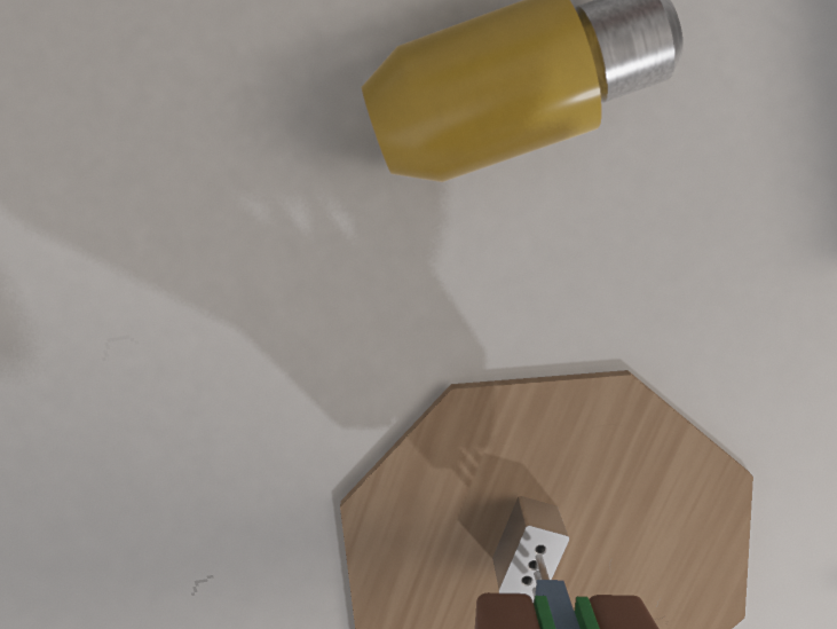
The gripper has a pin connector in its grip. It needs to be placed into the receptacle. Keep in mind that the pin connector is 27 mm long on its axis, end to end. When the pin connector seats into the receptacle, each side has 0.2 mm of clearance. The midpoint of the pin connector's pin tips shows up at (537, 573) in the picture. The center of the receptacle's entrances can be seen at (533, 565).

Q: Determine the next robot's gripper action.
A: Turn the pin connector 16° clockwise, as seen from its rear end. Then slide it straight in.
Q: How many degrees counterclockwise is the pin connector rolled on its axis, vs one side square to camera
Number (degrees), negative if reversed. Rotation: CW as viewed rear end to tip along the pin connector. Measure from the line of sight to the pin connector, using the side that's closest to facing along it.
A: -18
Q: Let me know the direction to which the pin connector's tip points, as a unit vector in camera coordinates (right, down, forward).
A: [0.00, -0.30, 0.96]
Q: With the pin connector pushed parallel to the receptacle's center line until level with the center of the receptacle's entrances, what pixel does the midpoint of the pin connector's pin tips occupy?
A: (534, 565)
